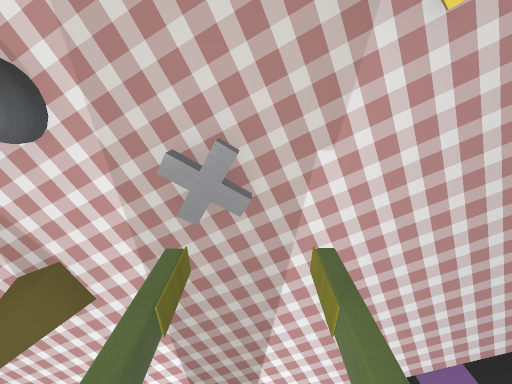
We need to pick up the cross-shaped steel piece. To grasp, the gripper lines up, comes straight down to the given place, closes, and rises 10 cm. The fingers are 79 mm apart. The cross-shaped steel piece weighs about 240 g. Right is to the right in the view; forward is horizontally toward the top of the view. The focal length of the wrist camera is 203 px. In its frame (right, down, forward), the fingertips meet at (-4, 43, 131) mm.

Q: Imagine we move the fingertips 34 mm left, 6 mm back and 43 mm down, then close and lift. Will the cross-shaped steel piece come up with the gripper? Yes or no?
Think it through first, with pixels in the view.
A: Open fingertips: (165, 229) and (258, 229)
Their height above the table: 11 mm
Way in: clear.
The fingers overlap it by 3 mm from their tips.
They only catch its edge, so the first finger pushes it aside.
Answer: No

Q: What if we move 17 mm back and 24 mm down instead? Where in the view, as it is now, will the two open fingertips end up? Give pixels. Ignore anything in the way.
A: (201, 255) and (301, 254)

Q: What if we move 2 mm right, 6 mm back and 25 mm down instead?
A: (203, 242) and (305, 242)

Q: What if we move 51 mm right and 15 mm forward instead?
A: (268, 239) and (396, 239)

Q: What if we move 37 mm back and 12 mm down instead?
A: (200, 285) and (302, 285)
